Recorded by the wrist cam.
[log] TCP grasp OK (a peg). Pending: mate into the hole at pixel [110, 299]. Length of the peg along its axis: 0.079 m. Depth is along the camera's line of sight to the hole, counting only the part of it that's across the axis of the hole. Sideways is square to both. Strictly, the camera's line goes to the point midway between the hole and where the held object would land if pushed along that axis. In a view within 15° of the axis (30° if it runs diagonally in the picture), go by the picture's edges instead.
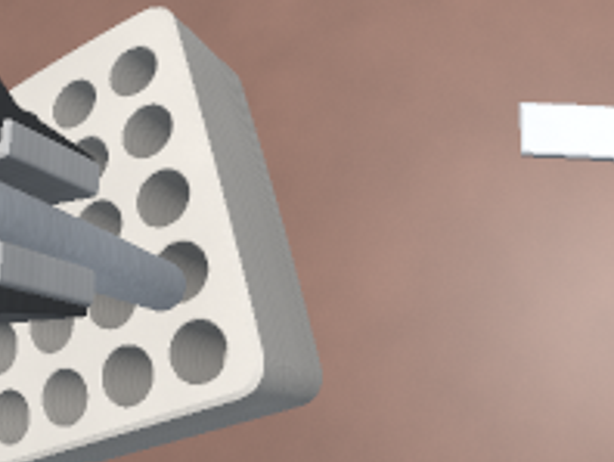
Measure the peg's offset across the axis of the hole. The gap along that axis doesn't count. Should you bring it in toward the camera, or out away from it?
Out away from it

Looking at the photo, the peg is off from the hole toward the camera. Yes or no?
Yes

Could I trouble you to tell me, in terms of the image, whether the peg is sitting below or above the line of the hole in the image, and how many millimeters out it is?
Above, 7 mm

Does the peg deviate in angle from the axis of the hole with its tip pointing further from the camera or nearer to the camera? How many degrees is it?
8° further

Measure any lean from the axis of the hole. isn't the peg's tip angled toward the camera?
no

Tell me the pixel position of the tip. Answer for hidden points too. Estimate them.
[164, 287]

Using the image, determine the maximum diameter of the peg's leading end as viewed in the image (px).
37

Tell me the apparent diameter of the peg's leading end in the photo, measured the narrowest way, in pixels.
33

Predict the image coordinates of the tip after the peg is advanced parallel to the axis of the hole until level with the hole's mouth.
[169, 289]
